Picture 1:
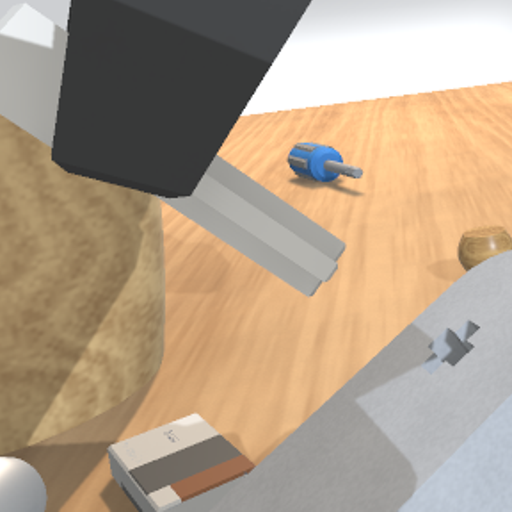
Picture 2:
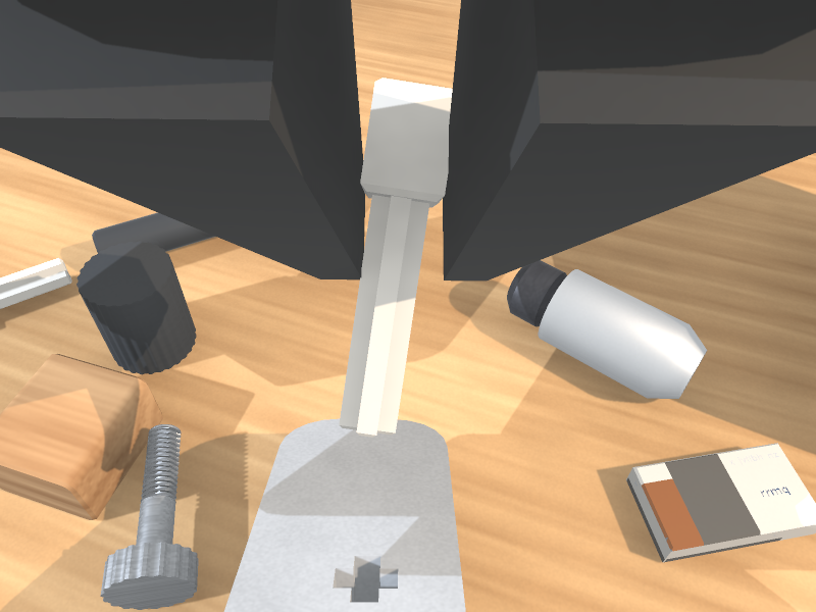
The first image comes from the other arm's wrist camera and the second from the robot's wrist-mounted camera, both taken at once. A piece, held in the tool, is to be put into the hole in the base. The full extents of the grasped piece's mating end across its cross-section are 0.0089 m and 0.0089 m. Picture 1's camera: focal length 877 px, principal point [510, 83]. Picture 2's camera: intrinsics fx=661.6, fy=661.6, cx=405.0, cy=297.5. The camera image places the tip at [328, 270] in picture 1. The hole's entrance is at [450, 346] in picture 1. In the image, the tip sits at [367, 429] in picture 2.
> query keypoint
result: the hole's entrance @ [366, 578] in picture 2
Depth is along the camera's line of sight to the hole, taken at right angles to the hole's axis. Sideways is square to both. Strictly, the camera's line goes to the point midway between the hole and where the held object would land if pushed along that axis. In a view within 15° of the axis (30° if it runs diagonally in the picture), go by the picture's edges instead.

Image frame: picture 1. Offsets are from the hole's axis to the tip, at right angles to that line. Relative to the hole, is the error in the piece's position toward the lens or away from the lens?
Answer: Toward the lens
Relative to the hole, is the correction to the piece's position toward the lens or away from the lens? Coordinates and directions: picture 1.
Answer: Away from the lens
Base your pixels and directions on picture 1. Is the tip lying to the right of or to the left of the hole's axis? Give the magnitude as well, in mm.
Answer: 7 mm left
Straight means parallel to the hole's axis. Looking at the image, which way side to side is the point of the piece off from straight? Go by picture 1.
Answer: Right
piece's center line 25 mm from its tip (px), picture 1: [179, 170]
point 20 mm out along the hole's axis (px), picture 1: [376, 250]
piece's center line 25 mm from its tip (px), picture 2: [390, 273]
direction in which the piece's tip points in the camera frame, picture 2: [-0.15, 0.99, 0.05]
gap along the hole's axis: 22 mm
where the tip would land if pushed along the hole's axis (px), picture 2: [368, 547]
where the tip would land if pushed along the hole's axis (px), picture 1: [415, 380]
